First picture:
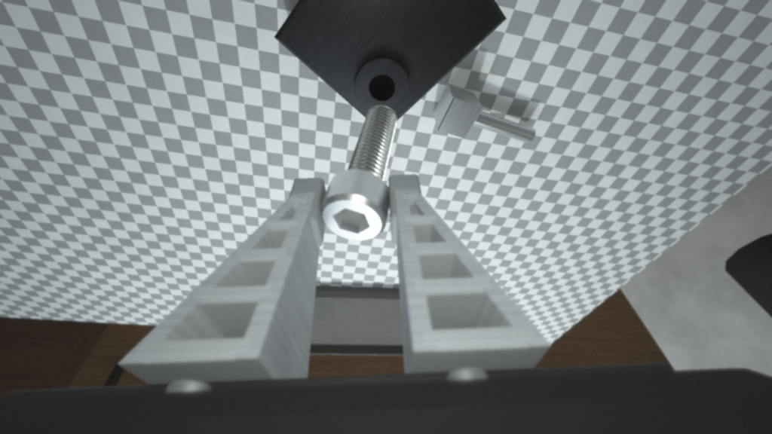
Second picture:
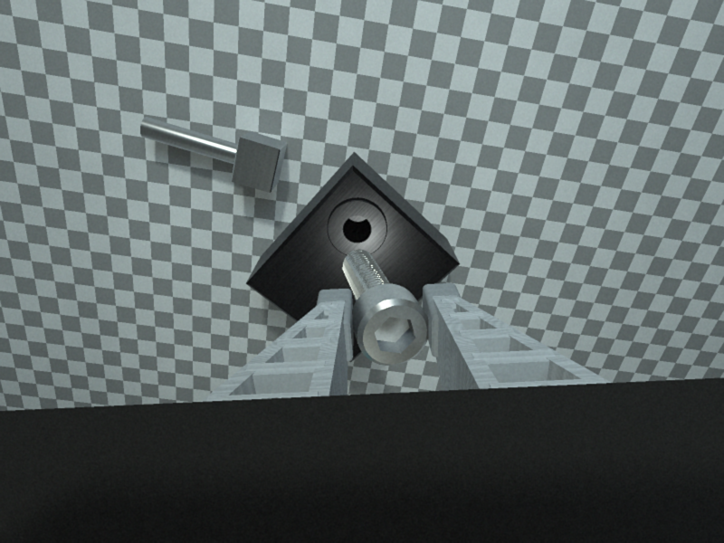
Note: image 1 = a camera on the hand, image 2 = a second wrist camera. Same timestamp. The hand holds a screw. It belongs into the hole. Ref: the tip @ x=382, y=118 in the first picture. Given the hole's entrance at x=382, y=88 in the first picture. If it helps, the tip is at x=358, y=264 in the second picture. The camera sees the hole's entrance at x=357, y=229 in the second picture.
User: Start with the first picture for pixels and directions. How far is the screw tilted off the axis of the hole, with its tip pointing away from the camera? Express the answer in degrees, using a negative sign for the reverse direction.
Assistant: -4
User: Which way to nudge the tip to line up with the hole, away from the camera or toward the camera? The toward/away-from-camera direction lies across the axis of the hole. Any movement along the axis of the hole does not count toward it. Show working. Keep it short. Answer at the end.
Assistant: The first picture: tip at x=382, y=118, hole at x=382, y=88
The second picture: tip at x=358, y=264, hole at x=357, y=229
Let g be the gap along the axis, d the offset away from the first picture's camera, and s the offset to the right in the first picture
s ≈ -0.6 mm
In the first picture it looks 10.7 mm out along the axis: 0.37 g + 0.93 d + 0.01 s = 10.7
In the second picture it looks 12.5 mm out along the axis: 0.33 g - 0.94 d + 0.11 s = 12.5
Solving: g = 33.2 mm, d = -1.7 mm
=> Away
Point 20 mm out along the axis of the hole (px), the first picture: x=383, y=107
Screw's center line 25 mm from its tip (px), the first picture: x=370, y=157
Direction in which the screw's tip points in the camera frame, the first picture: [0.15, -0.73, 0.66]
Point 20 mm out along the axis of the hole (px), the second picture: x=356, y=246
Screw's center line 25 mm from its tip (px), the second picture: x=372, y=291
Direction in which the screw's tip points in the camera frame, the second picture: [-0.18, -0.34, 0.92]
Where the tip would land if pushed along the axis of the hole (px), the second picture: x=359, y=233
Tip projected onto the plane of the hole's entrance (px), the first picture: x=380, y=84
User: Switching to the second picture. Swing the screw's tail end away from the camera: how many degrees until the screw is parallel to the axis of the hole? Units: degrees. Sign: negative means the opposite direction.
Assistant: 5
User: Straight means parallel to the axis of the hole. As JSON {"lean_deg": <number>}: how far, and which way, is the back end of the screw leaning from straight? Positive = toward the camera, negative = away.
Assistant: {"lean_deg": 5}
